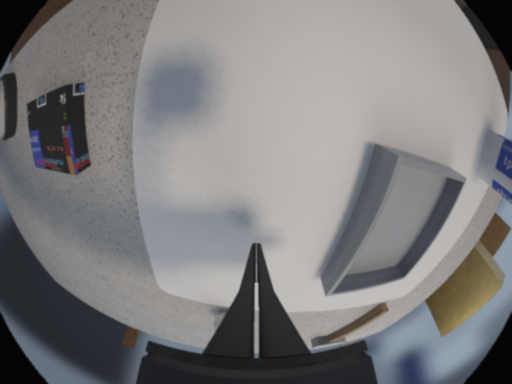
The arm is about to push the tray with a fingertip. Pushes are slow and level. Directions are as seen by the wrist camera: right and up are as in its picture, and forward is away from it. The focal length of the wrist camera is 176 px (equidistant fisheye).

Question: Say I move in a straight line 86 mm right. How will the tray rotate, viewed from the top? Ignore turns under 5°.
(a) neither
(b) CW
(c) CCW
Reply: a

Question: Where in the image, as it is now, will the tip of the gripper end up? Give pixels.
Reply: (373, 236)

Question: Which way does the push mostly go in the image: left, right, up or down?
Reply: right

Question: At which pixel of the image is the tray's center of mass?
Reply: (397, 231)

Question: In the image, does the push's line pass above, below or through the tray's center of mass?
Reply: Through it

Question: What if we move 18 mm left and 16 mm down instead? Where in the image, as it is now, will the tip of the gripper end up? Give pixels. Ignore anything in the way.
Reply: (229, 267)

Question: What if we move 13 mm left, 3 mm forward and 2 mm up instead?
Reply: (235, 239)

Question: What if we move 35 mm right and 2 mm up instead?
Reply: (310, 239)

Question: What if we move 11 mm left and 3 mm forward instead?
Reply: (238, 243)
